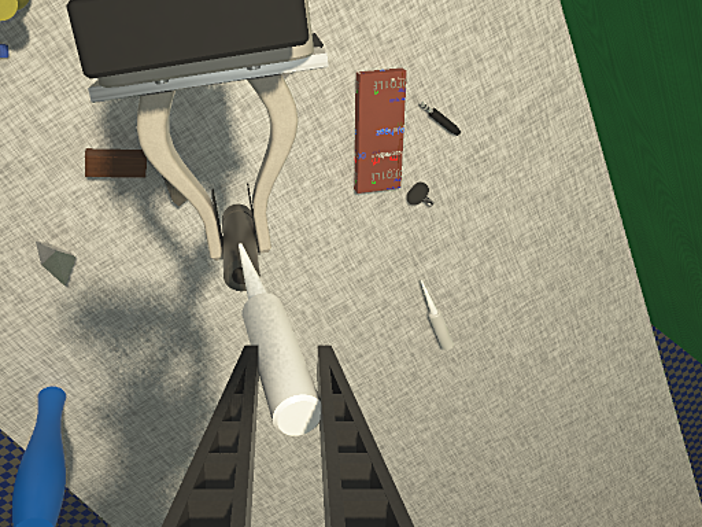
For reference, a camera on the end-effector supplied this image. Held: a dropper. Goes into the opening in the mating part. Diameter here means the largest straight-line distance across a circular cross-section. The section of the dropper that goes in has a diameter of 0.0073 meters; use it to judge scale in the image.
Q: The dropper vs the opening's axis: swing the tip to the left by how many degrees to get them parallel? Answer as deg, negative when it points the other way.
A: -7
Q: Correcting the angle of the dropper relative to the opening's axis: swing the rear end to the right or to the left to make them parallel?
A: Left
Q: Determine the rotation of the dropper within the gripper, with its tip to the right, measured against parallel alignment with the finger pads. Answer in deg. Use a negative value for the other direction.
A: -13
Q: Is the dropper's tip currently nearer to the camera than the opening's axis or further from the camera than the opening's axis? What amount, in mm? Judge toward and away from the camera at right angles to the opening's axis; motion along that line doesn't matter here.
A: 20 mm nearer
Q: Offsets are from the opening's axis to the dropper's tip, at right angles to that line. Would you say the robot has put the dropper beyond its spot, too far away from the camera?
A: No
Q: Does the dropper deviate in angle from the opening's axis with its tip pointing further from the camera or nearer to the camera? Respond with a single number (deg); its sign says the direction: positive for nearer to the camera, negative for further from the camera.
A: 0
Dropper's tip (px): (240, 245)
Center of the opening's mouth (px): (241, 275)
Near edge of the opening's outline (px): (241, 267)
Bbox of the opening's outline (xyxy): [231, 266, 251, 284]
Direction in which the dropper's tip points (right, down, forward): [-0.22, -0.42, 0.88]
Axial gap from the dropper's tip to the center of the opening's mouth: 12 mm
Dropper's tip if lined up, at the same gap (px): (242, 291)
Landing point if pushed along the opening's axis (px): (239, 230)
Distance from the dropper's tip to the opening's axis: 20 mm
